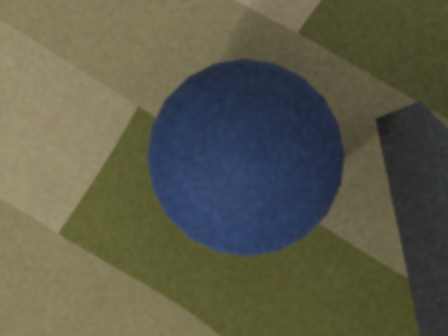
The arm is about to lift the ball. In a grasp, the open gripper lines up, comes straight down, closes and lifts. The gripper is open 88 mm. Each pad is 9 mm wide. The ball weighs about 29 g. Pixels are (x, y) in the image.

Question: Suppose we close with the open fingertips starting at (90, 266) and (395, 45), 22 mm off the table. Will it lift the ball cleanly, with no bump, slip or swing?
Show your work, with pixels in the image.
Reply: Way in: clear.
The fingers overlap it by 23 mm from their tips.
Width at the pads: 45 mm
Once gripped, the pads press on it head-on.
Weight: about 29 g
Center of mass: (245, 156), 1 mm horizontally from the middle of where it's gripped
The pads can hold that.
Answer: Yes
